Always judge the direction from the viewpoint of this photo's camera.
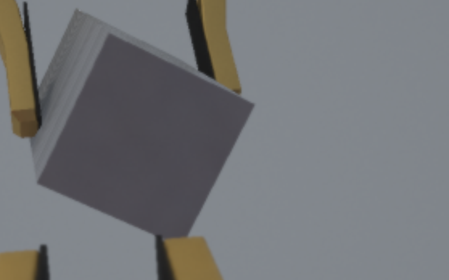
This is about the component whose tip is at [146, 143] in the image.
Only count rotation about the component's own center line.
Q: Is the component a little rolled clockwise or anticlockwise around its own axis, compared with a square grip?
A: Clockwise
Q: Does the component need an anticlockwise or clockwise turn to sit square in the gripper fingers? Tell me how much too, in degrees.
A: 30 degrees anticlockwise
